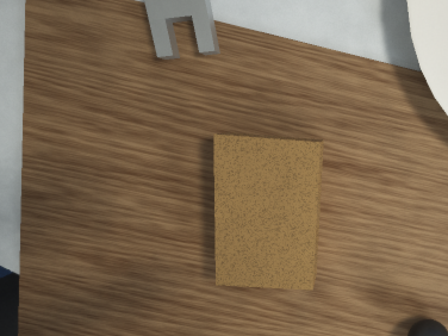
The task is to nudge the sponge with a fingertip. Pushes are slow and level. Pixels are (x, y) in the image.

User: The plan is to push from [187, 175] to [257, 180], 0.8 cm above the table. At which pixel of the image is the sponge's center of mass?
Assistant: [270, 211]

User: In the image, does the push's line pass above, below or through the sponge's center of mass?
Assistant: Above it

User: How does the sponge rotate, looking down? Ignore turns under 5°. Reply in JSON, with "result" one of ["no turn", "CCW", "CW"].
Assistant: {"result": "CW"}
